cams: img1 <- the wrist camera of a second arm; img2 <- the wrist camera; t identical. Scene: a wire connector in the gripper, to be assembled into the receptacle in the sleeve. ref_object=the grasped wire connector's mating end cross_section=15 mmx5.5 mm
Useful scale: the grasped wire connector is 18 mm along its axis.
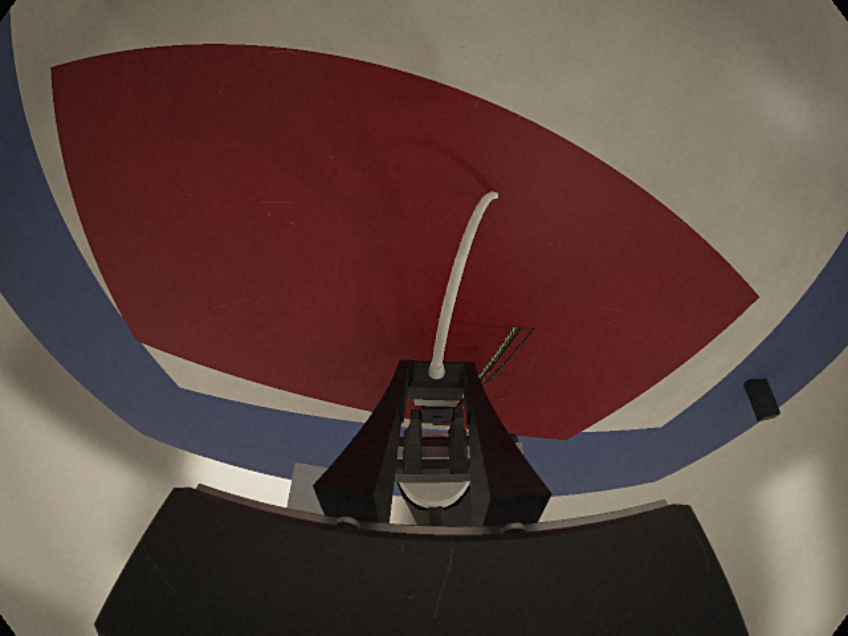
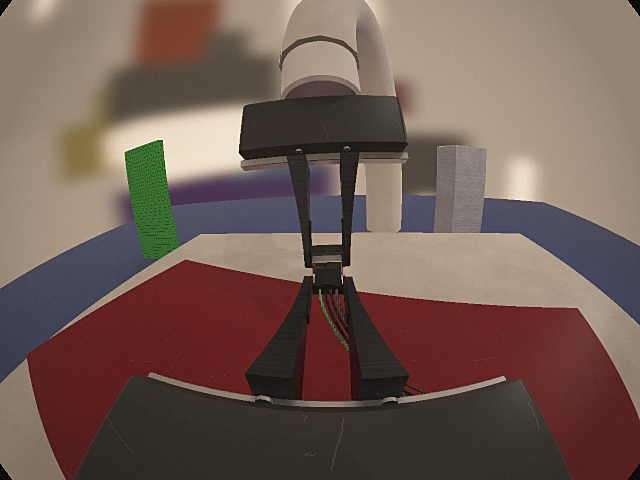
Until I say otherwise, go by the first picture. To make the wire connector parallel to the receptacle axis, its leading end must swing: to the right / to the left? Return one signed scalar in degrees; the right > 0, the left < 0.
0.2

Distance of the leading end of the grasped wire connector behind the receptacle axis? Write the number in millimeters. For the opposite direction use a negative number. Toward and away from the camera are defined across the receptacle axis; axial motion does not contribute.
-1

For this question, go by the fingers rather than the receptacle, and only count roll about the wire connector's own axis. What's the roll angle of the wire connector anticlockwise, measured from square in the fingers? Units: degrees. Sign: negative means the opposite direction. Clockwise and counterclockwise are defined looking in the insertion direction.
0.0

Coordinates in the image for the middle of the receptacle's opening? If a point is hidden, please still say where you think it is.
[435, 397]

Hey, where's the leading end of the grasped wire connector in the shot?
[437, 404]

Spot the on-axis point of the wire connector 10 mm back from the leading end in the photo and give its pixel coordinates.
[436, 412]

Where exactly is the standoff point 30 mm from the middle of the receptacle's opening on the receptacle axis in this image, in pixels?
[435, 420]

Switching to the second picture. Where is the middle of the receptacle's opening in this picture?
[327, 267]

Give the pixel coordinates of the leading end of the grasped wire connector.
[328, 272]

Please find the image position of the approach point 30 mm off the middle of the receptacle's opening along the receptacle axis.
[326, 296]

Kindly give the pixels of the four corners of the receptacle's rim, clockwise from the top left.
[314, 264], [339, 263], [339, 271], [314, 272]

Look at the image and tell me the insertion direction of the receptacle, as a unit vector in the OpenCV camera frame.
[0.04, -0.39, 0.92]

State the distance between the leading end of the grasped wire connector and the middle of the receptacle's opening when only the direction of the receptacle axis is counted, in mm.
7

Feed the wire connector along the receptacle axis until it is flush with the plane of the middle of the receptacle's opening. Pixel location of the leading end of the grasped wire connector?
[328, 267]

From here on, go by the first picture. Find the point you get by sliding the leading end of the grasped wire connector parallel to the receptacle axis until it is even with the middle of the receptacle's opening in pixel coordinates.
[437, 398]
